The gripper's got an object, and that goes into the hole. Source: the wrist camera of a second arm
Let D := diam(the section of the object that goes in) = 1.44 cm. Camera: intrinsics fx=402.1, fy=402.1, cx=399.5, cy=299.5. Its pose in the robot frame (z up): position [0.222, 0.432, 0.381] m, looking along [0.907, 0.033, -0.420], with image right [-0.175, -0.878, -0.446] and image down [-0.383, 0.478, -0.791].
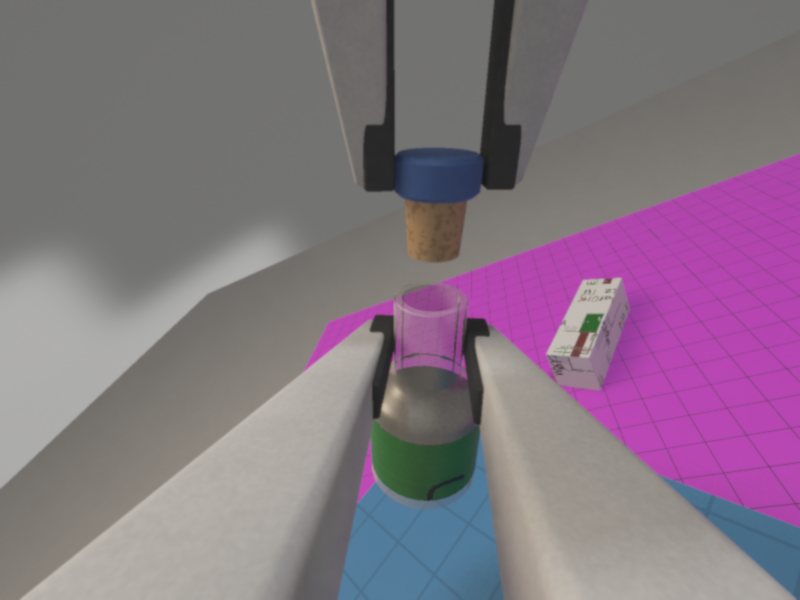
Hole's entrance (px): (431, 297)
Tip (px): (433, 252)
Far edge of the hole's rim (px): (431, 284)
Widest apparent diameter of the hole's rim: 58 px
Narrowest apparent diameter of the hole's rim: 27 px
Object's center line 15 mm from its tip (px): (436, 192)
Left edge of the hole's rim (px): (402, 295)
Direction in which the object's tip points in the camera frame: [0.00, 0.88, 0.47]
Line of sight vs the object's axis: 69 degrees
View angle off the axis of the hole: 62 degrees
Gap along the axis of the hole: 0.0126 m
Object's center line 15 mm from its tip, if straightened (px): (436, 192)
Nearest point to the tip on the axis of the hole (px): (433, 252)
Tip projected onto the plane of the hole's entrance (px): (431, 297)
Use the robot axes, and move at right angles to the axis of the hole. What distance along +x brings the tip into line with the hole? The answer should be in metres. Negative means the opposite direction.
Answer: -0.0001
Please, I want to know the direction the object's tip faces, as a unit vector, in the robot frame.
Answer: [0.09, 0.44, -0.89]
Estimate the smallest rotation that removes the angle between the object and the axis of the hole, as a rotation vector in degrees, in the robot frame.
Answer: [0, 0, 0]
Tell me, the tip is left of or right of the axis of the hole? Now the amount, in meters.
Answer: 0.0001 m right
